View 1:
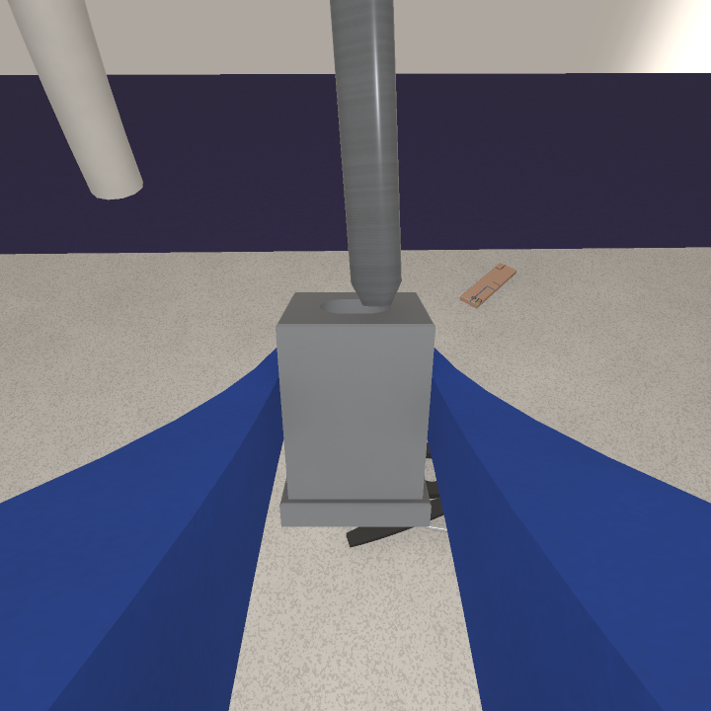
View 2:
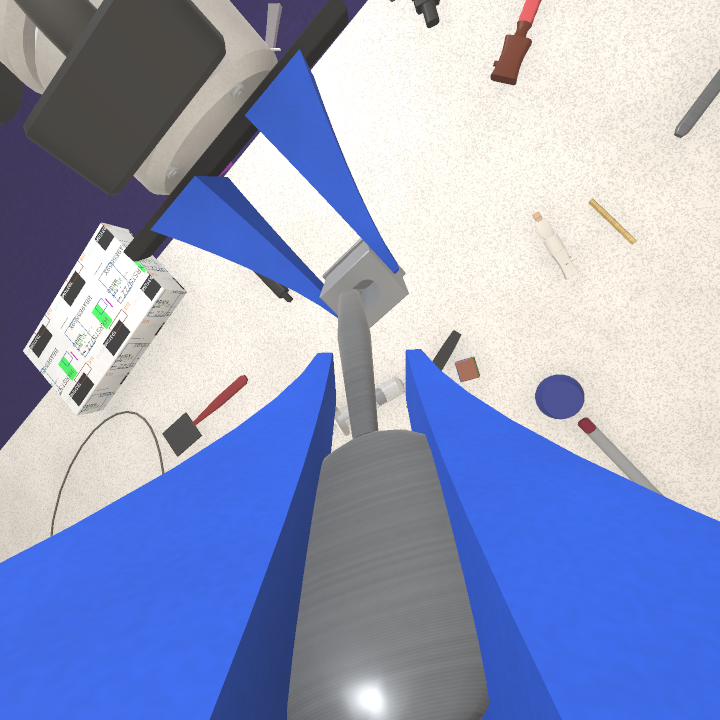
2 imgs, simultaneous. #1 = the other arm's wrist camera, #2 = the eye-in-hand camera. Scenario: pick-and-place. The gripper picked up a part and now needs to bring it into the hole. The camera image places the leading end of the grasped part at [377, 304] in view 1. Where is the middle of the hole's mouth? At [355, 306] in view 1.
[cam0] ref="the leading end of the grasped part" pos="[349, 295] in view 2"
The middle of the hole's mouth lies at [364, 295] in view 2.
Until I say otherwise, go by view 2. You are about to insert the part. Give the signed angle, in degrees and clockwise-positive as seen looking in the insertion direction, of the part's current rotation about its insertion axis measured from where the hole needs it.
+23°
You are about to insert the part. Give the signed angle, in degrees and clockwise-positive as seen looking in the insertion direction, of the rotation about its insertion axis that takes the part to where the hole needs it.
-23°
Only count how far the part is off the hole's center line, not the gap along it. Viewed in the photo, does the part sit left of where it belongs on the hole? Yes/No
Yes
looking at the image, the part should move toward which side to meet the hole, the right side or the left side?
the right side
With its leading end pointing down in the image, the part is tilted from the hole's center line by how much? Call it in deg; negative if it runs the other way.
3
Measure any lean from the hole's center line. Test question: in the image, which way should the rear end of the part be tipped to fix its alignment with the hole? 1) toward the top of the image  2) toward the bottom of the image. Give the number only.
2
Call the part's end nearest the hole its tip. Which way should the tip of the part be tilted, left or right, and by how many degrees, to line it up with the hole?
Right, 3 degrees
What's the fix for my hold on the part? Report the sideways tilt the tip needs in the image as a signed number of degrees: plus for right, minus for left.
3°
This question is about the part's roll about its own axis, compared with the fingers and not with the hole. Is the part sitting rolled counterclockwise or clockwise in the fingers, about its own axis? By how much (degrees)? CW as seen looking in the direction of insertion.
Counterclockwise, 18°
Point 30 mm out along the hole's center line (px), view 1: [355, 127]
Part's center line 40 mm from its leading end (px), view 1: [362, 33]
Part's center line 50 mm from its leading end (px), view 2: [353, 334]
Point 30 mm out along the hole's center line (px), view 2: [364, 319]
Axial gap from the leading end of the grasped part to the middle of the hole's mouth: 1.5 mm
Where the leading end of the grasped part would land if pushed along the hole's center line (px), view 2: [349, 294]
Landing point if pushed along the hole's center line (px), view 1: [376, 312]
